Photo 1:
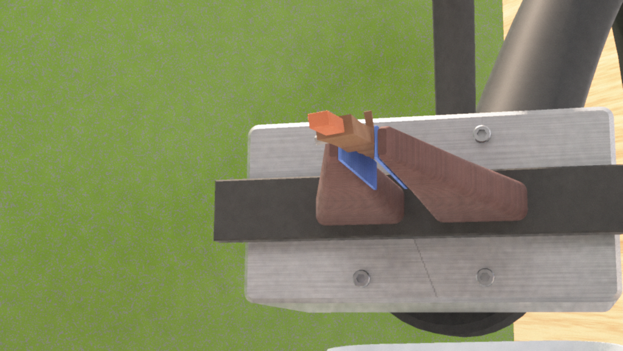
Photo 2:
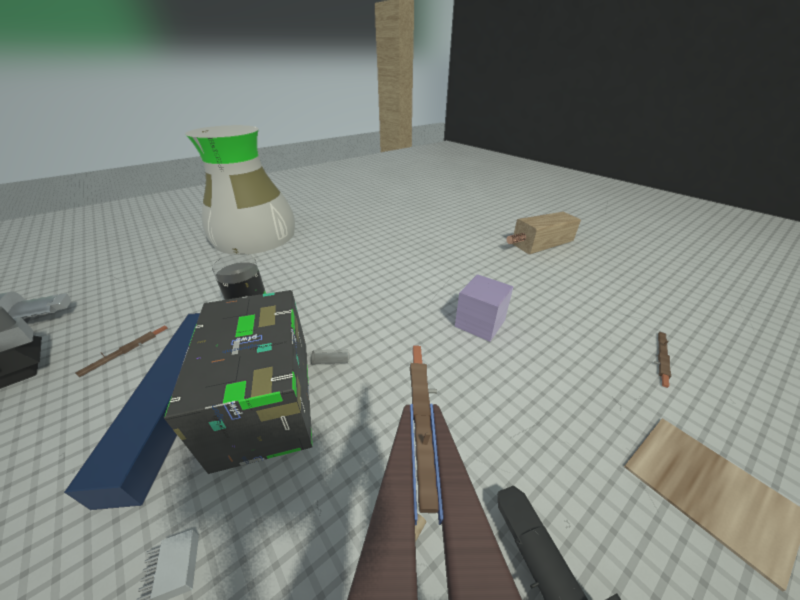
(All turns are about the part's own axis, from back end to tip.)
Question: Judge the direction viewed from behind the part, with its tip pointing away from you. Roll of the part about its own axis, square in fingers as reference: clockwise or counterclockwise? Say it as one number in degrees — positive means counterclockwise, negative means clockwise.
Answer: -7
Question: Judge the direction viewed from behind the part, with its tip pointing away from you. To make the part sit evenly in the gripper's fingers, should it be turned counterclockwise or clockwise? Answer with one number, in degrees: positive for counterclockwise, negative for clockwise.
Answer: 7
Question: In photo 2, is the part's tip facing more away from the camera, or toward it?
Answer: away
